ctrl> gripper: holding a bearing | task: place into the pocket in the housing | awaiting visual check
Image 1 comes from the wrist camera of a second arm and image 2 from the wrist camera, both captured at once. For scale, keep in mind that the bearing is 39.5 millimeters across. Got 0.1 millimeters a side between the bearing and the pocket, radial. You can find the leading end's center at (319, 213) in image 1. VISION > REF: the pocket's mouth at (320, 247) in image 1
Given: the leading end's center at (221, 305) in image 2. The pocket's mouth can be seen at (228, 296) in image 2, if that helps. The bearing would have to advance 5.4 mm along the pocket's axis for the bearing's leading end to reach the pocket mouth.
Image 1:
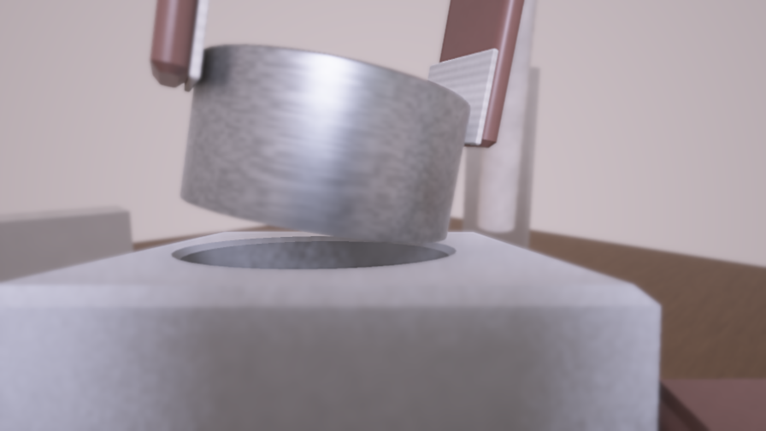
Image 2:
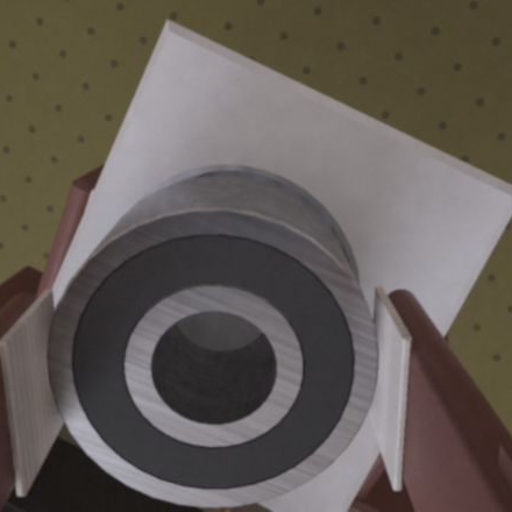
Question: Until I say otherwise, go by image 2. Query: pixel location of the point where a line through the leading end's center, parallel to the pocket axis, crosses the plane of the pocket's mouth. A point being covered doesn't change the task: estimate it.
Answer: (227, 296)
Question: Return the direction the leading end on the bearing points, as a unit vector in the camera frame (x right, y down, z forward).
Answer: [-0.02, -0.26, 0.97]
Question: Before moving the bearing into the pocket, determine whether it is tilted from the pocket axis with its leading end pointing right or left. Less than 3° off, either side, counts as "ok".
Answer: left
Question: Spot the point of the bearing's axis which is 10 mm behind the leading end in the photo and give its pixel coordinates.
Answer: (218, 335)
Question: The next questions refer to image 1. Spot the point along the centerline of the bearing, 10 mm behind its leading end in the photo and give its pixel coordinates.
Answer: (329, 148)
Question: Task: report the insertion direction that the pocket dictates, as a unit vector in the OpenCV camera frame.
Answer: [0.00, 1.00, 0.04]
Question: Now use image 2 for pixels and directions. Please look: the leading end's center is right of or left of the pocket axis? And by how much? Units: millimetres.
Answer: 0.1 mm left
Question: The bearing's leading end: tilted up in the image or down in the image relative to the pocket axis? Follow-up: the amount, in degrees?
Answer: 7° up
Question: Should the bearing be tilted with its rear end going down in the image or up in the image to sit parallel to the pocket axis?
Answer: up
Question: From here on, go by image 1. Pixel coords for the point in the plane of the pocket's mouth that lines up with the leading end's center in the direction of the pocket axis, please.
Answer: (319, 247)
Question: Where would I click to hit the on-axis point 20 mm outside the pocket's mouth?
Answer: (320, 117)
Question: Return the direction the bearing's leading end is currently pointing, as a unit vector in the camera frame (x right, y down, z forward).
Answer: [-0.17, 0.98, 0.10]
